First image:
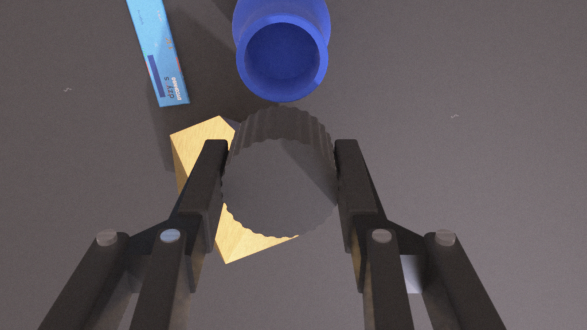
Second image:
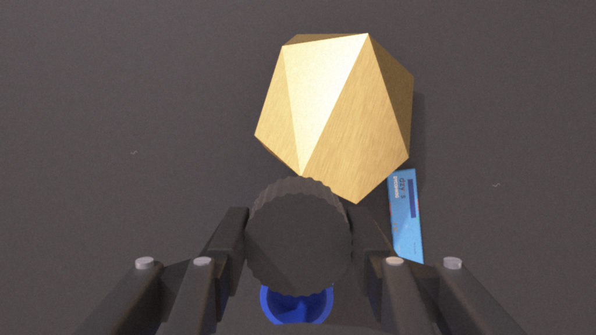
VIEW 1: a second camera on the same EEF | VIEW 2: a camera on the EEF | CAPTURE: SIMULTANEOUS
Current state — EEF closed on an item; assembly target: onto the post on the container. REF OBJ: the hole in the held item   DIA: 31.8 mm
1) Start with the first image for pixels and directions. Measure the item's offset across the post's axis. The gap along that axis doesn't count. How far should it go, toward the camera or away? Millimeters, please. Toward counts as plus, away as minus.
+33.5 mm

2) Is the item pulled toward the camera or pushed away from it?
pushed

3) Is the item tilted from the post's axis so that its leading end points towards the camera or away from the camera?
Away

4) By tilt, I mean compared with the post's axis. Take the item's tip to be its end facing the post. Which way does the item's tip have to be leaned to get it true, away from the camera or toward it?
Toward

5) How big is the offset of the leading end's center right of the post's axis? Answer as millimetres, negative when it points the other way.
-0.6

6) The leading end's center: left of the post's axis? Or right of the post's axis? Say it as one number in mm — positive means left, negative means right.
0.6

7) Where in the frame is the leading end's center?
(281, 153)

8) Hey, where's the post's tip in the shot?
(282, 60)

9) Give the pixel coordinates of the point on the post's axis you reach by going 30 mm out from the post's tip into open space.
(283, 97)

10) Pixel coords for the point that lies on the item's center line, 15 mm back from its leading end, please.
(281, 174)

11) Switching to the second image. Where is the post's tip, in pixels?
(296, 298)

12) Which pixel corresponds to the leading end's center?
(297, 221)

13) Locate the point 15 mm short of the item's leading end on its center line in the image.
(297, 235)

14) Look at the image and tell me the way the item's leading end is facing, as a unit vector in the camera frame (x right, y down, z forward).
[0.00, -0.20, 0.98]

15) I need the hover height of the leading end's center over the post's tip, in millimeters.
3.3

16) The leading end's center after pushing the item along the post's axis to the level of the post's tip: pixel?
(297, 219)

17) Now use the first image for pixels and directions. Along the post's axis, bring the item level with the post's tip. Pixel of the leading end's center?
(281, 148)

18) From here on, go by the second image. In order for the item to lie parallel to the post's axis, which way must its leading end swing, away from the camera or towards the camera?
Away

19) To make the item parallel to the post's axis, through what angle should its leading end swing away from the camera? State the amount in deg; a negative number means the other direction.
2
